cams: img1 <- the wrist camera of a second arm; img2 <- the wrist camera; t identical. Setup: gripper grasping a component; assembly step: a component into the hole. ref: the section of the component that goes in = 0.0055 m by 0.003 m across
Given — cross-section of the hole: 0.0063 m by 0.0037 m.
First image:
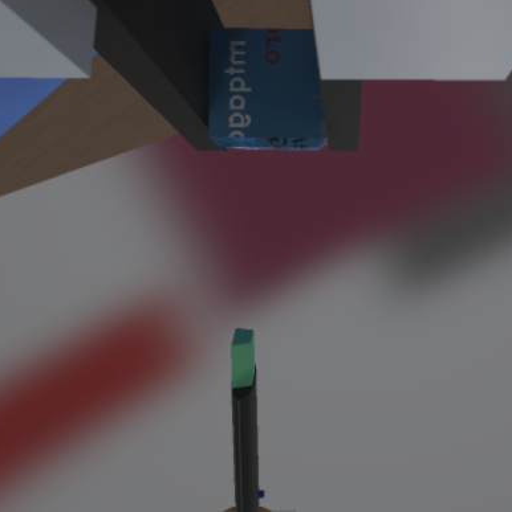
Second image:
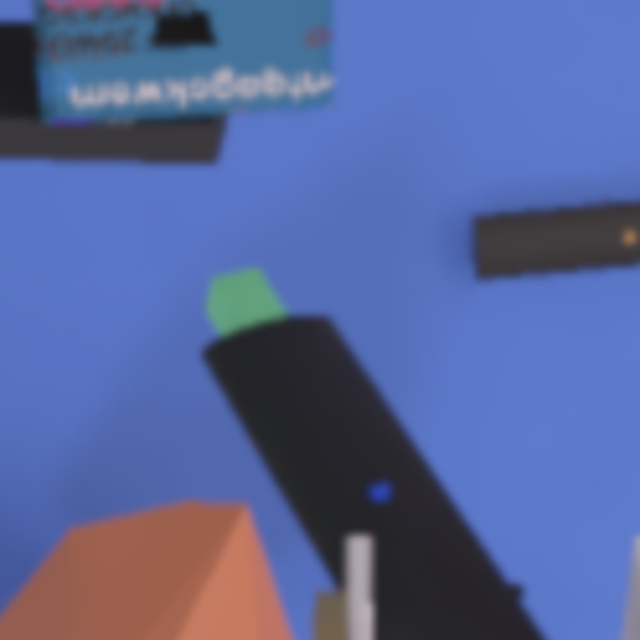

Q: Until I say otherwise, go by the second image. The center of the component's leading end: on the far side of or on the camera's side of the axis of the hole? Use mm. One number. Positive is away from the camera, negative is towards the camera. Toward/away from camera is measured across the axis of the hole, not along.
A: 7.2
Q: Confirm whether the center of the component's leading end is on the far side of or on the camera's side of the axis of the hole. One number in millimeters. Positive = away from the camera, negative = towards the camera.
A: 7.2
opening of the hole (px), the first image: (289, 148)
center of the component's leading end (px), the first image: (242, 336)
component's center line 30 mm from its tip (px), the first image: (247, 493)
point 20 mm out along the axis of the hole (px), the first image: (287, 277)
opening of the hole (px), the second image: (183, 30)
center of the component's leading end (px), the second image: (234, 286)
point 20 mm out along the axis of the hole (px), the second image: (197, 151)
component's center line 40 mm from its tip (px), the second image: (435, 605)
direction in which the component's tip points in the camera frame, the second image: [-0.38, -0.61, 0.70]
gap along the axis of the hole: 29.6 mm
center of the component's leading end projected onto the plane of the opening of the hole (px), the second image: (209, 95)
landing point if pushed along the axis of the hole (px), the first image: (245, 148)
